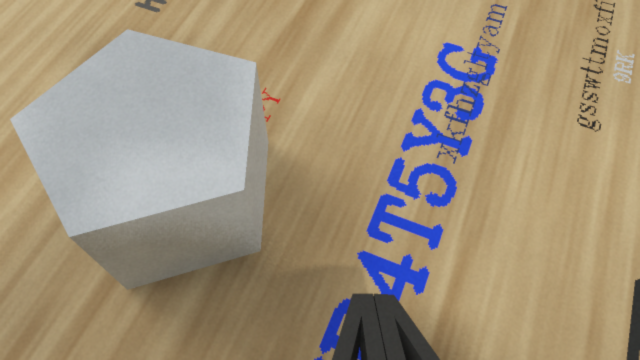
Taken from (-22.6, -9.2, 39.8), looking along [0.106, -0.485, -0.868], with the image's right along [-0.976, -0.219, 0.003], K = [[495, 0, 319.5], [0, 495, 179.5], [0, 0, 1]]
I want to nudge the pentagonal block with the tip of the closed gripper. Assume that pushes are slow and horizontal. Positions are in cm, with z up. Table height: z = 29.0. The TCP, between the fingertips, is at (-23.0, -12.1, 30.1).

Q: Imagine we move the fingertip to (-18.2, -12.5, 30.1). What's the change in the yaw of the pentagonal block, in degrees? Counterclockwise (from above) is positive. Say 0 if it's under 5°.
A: -20
